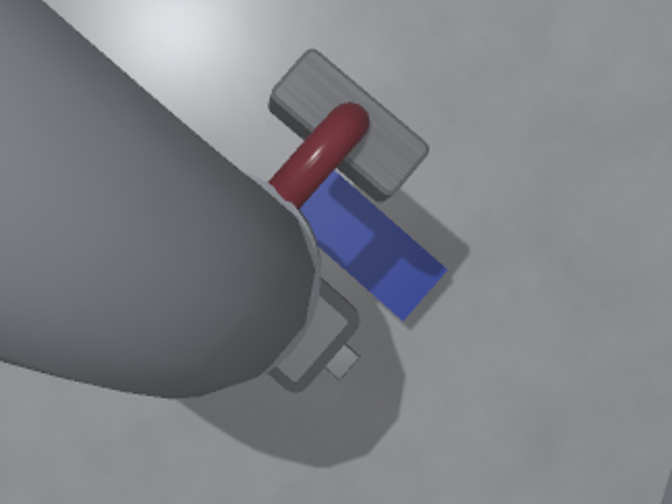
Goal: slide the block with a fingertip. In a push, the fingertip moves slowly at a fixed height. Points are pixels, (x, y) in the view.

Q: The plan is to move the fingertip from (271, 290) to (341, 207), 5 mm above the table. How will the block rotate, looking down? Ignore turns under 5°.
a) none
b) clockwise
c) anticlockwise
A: b
